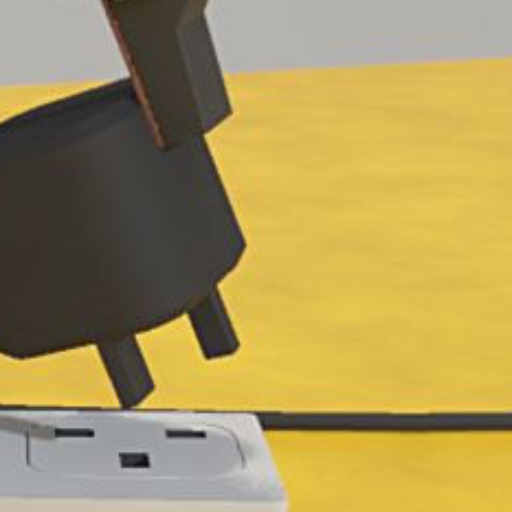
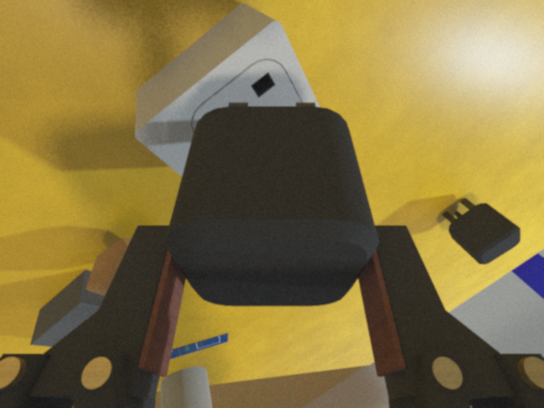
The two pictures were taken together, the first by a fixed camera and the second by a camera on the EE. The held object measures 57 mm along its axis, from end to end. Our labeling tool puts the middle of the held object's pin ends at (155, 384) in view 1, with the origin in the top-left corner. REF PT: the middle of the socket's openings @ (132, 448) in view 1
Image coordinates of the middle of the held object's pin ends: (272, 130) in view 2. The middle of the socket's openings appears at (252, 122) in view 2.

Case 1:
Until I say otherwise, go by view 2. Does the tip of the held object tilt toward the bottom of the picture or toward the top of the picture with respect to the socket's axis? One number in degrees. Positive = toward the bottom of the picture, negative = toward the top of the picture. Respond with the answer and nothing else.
-10
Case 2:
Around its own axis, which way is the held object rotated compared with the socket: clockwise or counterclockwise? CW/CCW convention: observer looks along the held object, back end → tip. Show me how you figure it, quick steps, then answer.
Across its tip, its midline runs from (232, 130) to (311, 130)
Matched to the socket, that would run from (239, 144) to (308, 113)
So it's rolled about 29° clockwise
Final answer: Clockwise
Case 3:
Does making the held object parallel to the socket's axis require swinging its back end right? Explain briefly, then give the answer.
Tip at (272, 130)
50 mm back along its center line: (272, 256)
If it were straight, that would be at (341, 227)
The difference has a component of 62.8 px left
At about 3.89 px/mm, that's 62.8 / 3.89 = 16.1 mm
Its back end leans asin(16.1 / 50) = 19° that way, so its tip points right
Final answer: Yes
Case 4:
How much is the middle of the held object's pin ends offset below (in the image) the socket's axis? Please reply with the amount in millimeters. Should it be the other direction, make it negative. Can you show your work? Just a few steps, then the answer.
Tip at (272, 130), socket at (252, 122)
Gap along the axis ≈ 13.0 mm
Pushed straight in, it lands at (261, 115)
Its miss has a component of 5.8 px toward the top of the picture
Scale that way ≈ 2.38 px/mm
Offset = 5.8 / 2.38 = 2.4 mm
Final answer: -2.4
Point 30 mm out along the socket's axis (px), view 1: (133, 299)
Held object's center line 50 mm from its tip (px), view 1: (60, 148)
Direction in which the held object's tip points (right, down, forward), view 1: [0.39, 0.91, 0.12]
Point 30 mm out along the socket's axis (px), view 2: (278, 163)
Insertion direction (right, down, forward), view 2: [-0.33, -0.64, 0.69]
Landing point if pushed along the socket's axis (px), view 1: (154, 448)
